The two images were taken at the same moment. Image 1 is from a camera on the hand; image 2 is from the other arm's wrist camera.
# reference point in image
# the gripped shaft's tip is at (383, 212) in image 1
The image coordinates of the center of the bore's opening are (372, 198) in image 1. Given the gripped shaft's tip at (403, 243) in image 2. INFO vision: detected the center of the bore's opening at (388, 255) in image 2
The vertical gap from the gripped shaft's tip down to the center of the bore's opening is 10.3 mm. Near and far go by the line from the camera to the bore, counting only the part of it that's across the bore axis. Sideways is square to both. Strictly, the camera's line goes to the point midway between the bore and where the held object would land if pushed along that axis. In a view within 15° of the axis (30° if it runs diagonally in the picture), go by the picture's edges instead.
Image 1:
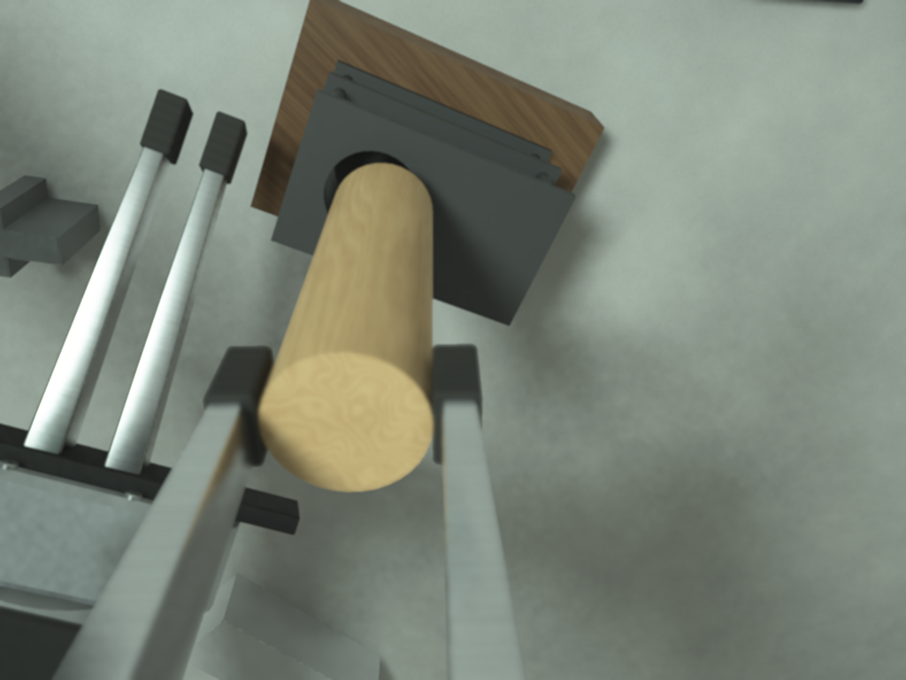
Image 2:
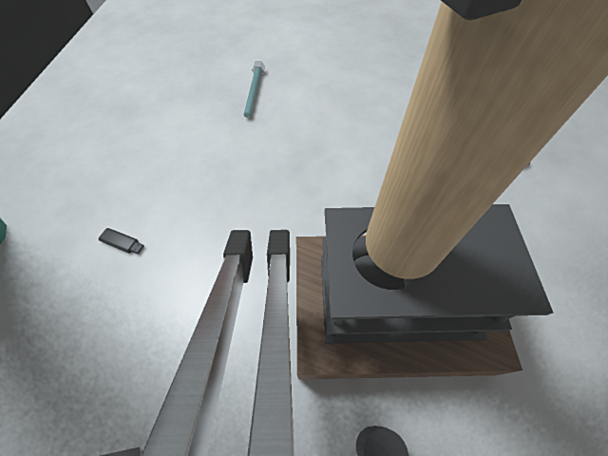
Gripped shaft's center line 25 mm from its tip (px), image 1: (377, 242)
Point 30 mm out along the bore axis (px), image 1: (364, 232)
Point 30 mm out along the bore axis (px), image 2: (406, 220)
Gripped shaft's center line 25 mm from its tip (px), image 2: (422, 210)
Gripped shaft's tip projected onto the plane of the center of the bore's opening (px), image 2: (397, 253)
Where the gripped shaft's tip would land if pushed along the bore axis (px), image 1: (384, 201)
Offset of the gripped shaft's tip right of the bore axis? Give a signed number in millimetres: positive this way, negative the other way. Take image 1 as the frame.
4.3
